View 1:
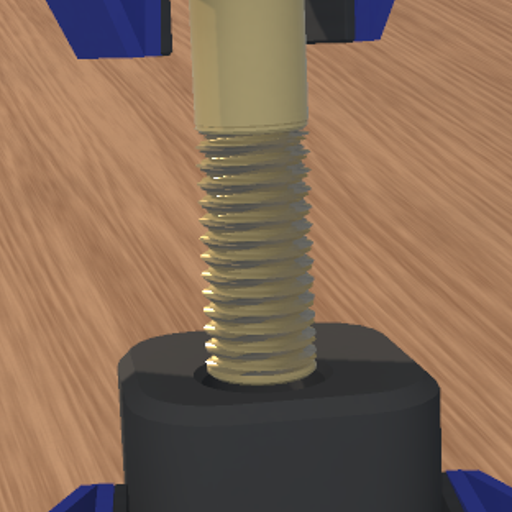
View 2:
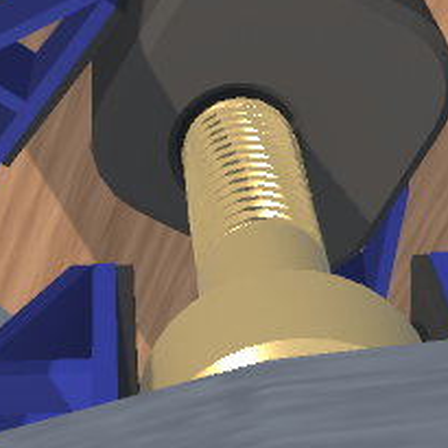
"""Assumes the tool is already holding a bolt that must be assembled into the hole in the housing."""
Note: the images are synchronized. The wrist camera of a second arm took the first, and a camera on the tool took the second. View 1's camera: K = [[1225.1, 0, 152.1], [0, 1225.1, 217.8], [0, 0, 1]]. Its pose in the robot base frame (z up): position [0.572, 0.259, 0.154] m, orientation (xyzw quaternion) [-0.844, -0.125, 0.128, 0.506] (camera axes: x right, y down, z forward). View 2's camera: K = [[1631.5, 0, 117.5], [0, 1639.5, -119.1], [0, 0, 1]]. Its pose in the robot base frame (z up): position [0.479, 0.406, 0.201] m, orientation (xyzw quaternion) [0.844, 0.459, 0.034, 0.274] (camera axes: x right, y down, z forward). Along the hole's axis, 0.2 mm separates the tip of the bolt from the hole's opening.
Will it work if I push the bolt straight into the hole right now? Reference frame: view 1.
Yes. It's lined up and straight, so guide it straight in.
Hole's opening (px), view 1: (262, 372)
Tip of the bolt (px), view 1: (261, 370)
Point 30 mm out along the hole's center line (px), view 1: (248, 28)
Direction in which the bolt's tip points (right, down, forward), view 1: [0.05, 0.99, 0.16]
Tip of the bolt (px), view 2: (239, 148)
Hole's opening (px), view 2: (239, 149)
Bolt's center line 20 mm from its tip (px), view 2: (261, 268)
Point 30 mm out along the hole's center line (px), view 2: (275, 343)
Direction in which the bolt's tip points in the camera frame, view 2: [-0.01, -0.28, 0.96]
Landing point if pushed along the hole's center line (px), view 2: (239, 148)
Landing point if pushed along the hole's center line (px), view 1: (261, 371)

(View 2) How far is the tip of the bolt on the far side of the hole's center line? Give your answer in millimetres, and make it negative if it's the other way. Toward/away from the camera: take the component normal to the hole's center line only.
-0.1
